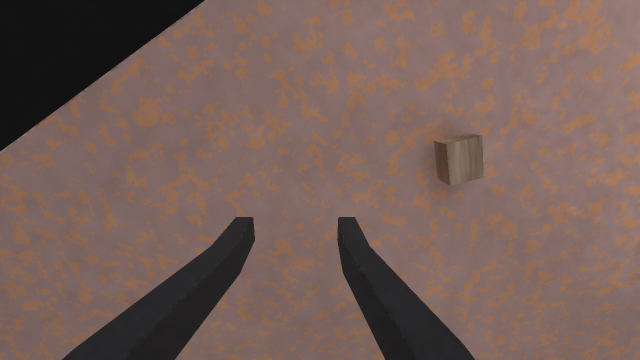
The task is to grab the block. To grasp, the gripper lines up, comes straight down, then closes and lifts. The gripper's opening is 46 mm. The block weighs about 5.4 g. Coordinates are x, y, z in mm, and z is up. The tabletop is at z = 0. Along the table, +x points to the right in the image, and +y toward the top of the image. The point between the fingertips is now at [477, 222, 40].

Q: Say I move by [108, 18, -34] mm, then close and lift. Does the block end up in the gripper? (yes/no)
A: yes

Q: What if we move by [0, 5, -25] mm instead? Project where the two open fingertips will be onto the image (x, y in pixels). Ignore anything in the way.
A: [263, 202] and [334, 202]

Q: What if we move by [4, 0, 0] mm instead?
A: [261, 229] and [345, 229]

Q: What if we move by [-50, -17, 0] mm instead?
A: [167, 256] and [249, 255]

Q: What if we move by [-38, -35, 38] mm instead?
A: [151, 345] and [258, 343]

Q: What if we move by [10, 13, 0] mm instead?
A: [270, 207] and [356, 208]

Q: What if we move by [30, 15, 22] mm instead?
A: [306, 222] and [409, 223]

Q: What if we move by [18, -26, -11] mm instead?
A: [291, 256] and [364, 256]
